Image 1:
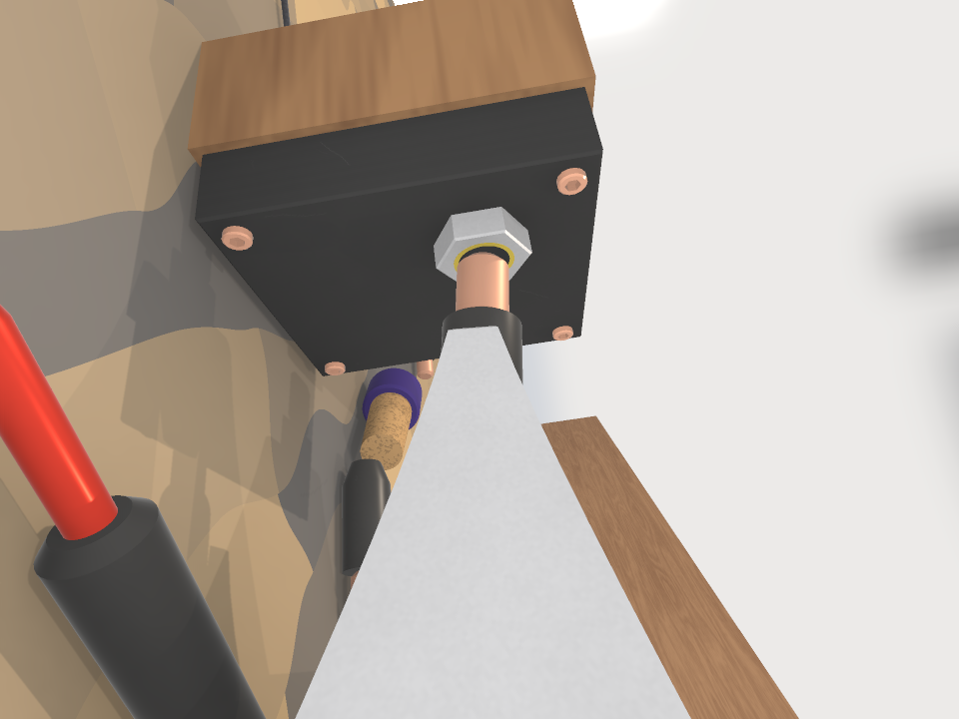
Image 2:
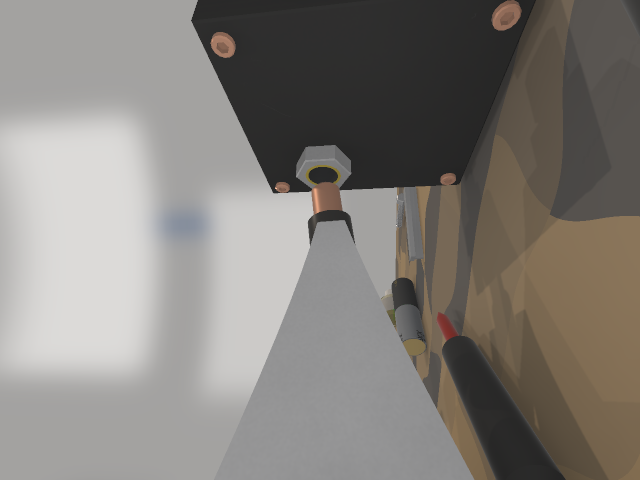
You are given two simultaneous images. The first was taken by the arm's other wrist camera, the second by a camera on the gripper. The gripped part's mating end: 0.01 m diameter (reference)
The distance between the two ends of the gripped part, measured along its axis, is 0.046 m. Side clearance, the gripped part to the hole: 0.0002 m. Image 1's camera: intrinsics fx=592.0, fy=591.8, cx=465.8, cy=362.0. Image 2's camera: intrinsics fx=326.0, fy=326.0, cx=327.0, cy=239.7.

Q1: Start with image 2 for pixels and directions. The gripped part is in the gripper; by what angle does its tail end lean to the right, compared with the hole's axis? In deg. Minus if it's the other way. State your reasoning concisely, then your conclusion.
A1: Leading end at (324, 187)
10 mm back along its center line: (328, 211)
If it were straight, that would be at (324, 212)
The difference has a component of 3.9 px to the right
At about 2.93 px/mm, that's 3.9 / 2.93 = 1.3 mm
Its tail end leans asin(1.3 / 10) = 7° that way, so its leading end points to the left
Answer: 7

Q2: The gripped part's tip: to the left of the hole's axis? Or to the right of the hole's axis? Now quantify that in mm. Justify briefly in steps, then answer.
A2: Leading end at (324, 187), hole at (323, 176)
Gap along the axis ≈ 2.6 mm
Pushed straight in, it lands at (325, 181)
Its miss has a component of 2.1 px to the right
Scale that way ≈ 2.83 px/mm
Offset = 2.1 / 2.83 = 0.7 mm
Answer: 0.7 mm right

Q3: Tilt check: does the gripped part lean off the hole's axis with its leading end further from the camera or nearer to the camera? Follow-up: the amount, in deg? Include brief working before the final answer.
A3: If it were straight, the gripped part would be seen about 55° from end-on
It's seen about 54° from end-on
Its tail end leans 55 - 54 = 1° nearer to the camera, so its leading end points further from the camera
Answer: 1° further

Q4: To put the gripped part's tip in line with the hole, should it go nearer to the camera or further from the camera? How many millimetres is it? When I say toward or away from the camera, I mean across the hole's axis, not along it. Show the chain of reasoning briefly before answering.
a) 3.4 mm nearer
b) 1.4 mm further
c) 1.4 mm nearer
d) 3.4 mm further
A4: Image 2: leading end at (324, 187), hole at (323, 176)
Image 1: leading end at (483, 262), hole at (484, 261)
Let g be the gap along the axis, d the offset away from image 2's camera, and s the offset to the right in image 2
s ≈ 0.7 mm
In image 2 it looks 4.1 mm out along the axis: 0.8 g + 0.6 d = 4.1
In image 1 it looks 0.1 mm out along the axis: 0.81 g - 0.58 d - 0.08 s = 0.1
Solving: g = 2.6 mm, d = 3.4 mm
Answer: a
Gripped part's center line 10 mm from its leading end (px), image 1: (482, 307)
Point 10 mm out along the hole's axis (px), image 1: (490, 304)
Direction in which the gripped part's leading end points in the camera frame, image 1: [0.02, -0.91, 0.42]
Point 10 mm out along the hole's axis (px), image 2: (322, 200)
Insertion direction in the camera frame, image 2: [0.02, -0.90, 0.43]
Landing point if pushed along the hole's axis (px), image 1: (481, 251)
